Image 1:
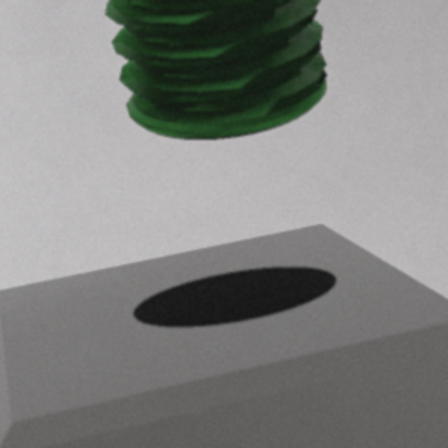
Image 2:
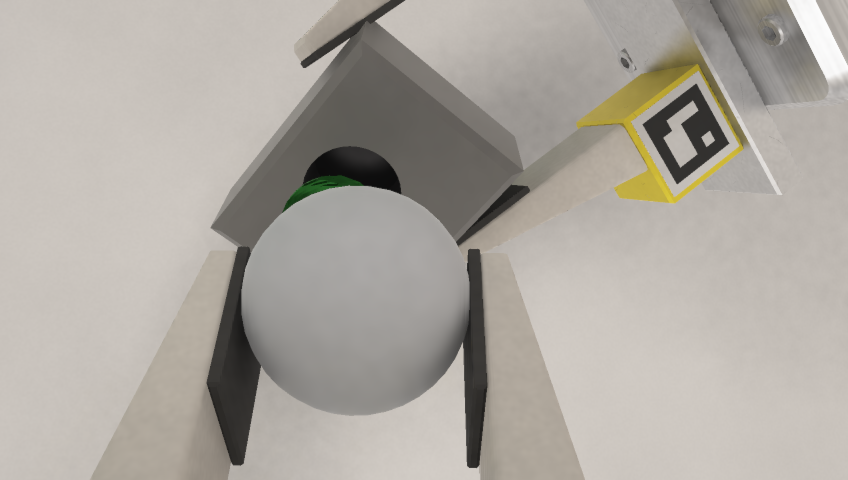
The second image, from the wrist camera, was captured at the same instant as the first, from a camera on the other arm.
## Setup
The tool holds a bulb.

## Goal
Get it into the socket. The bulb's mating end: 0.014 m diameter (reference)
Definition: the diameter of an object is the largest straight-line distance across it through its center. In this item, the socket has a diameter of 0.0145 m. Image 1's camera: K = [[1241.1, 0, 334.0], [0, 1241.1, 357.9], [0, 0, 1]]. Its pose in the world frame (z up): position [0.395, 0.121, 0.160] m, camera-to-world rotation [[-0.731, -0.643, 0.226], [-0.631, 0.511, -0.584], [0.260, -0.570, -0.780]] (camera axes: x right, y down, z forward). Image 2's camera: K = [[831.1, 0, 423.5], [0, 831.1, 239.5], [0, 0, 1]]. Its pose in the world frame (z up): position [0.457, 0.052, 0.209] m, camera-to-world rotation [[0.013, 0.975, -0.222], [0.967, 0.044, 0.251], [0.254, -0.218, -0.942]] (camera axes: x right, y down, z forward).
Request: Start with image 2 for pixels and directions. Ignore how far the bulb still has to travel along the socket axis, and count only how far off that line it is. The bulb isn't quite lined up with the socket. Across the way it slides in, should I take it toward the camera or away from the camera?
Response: away
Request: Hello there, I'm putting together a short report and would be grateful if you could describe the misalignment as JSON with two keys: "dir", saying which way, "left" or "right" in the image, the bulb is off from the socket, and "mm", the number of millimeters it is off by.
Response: {"dir": "left", "mm": 1.7}
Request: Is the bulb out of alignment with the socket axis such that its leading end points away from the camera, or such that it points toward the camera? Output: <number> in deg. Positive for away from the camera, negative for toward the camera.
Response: 13
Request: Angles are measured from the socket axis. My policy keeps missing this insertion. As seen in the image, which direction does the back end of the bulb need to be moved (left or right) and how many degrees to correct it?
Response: Left, 9 degrees
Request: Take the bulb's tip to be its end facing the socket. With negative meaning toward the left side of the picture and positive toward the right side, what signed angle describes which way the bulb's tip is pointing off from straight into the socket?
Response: -9°
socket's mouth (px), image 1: (235, 294)
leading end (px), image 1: (228, 101)
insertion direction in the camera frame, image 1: [0.15, 0.94, 0.31]
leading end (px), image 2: (331, 225)
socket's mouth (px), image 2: (351, 192)
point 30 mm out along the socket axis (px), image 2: (330, 299)
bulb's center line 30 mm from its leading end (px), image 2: (358, 304)
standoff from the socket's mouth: 13.2 mm
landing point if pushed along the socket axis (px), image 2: (341, 185)
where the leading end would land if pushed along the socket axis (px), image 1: (261, 289)
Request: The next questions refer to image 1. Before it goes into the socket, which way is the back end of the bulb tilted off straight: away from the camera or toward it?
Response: The back end is tilted 16° toward the camera.
